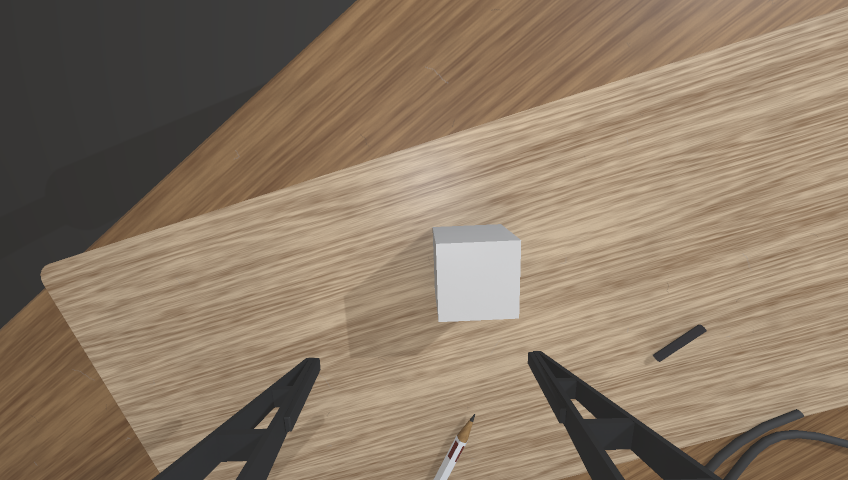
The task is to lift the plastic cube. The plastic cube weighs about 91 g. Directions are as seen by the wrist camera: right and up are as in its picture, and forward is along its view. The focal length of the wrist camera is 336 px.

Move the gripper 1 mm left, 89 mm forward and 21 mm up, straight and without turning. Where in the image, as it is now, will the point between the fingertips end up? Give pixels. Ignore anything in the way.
[422, 284]

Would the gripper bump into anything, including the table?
Yes
